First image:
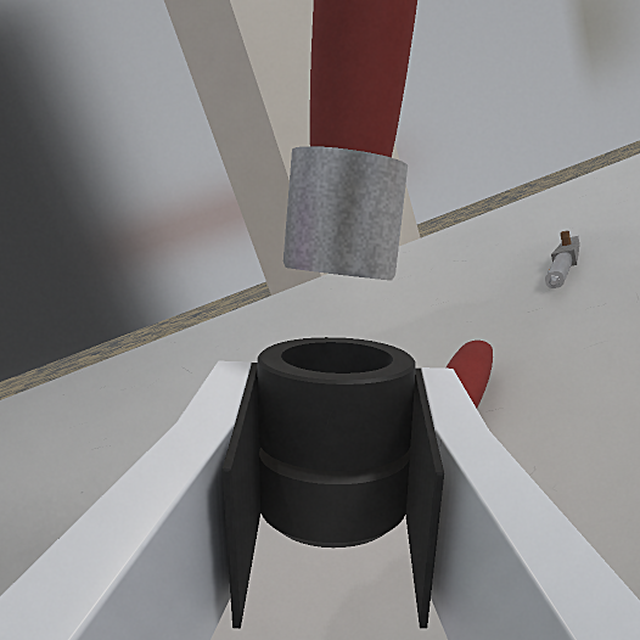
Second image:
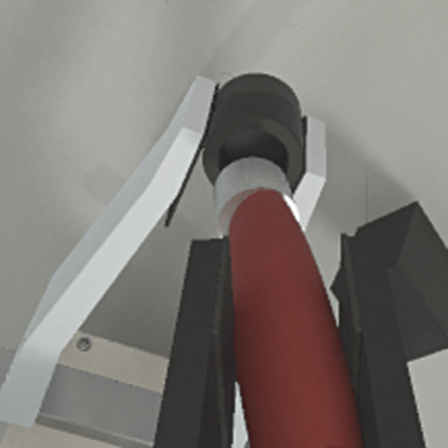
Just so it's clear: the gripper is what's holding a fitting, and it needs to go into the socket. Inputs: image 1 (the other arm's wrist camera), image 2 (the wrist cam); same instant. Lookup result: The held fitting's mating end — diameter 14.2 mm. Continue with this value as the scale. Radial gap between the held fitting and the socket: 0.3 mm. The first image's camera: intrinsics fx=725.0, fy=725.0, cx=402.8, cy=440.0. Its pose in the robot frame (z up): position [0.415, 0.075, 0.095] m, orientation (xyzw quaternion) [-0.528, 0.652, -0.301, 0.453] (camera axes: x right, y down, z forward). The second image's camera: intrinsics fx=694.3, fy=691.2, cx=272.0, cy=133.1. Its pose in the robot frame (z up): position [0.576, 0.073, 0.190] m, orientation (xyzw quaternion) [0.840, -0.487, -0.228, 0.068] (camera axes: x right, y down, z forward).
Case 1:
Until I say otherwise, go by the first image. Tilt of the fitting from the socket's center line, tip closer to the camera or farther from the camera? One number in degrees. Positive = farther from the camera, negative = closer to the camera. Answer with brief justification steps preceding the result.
If it were straight, the fitting would be seen about 80° from end-on
It's seen about 89° from end-on
Its back end leans 89 - 80 = 9° farther from the camera, so its tip points closer to the camera
So: -9
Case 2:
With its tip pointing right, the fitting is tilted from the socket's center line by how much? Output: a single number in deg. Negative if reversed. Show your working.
Tip at (339, 273)
20 mm back along its center line: (355, 104)
If it were straight, that would be at (343, 99)
The difference has a component of 12.8 px right
At about 8.53 px/mm, that's 12.8 / 8.53 = 1.5 mm
Its back end leans asin(1.5 / 20) = 4° that way, so its tip points left
So: -4
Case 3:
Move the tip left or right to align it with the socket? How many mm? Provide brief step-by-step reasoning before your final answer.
Tip at (339, 273), socket at (337, 356)
Gap along the axis ≈ 10.8 mm
Pushed straight in, it lands at (337, 357)
Its miss has a component of 0.2 px left
Scale that way ≈ 7.62 px/mm
Offset = 0.2 / 7.62 = 0.0 mm
So: 0.0 mm
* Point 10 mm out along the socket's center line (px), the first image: (339, 280)
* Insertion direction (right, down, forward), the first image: [-0.06, 0.92, 0.38]
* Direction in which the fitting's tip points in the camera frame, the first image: [-0.12, 0.97, 0.23]
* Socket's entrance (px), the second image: (253, 161)
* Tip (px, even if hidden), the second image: (251, 190)
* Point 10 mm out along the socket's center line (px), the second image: (251, 187)
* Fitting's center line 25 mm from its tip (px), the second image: (266, 258)
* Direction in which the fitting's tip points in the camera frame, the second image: [-0.12, -0.35, 0.93]
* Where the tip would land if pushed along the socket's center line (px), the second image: (252, 162)
